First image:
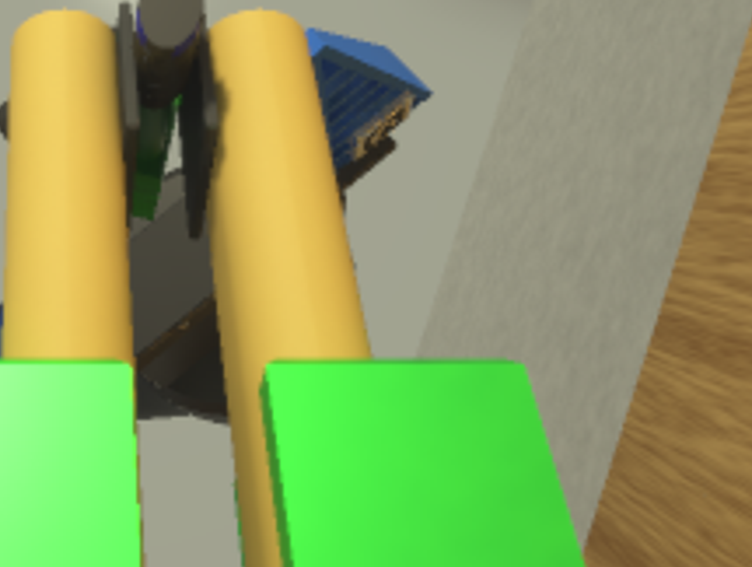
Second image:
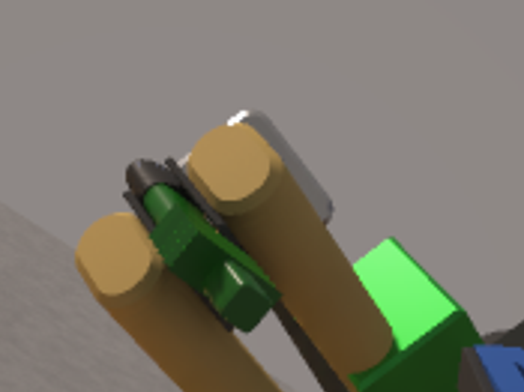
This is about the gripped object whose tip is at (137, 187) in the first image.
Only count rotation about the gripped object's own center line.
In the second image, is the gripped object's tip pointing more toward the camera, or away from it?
toward
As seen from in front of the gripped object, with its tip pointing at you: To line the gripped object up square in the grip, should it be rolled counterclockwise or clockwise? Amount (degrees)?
clockwise, 14.1°
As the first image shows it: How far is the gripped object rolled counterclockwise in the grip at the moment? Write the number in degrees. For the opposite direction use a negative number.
-14.1
